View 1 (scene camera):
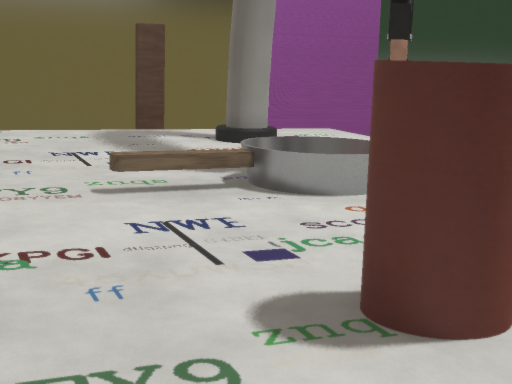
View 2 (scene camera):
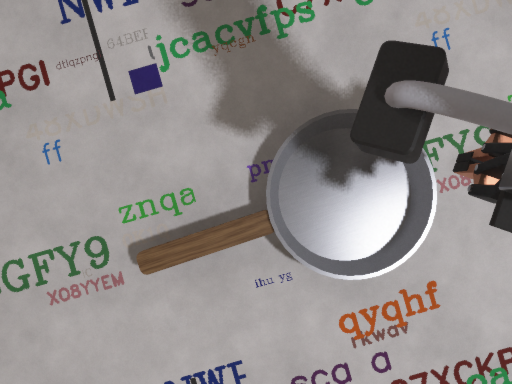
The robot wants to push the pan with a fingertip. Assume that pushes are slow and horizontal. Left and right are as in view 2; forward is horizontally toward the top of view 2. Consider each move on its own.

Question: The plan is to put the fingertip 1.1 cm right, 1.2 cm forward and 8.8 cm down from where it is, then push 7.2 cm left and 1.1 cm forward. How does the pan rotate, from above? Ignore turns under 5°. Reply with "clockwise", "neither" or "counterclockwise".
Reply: counterclockwise

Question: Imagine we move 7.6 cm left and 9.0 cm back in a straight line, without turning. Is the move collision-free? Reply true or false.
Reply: true

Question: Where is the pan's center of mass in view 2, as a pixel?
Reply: (336, 197)

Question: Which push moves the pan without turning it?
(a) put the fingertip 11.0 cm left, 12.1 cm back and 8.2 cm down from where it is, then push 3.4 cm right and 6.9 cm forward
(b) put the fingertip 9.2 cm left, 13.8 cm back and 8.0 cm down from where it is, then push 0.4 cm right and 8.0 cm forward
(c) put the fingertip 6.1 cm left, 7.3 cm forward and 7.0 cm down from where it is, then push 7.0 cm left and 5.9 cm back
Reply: (b)

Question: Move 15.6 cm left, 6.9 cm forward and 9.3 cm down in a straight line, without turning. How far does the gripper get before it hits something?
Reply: About 12.3 cm

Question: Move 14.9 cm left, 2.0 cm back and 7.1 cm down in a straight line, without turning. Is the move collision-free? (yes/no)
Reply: no

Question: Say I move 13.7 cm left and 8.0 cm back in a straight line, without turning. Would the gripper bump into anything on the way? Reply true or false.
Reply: false

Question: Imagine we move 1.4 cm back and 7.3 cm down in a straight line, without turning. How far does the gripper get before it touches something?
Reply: About 6.1 cm
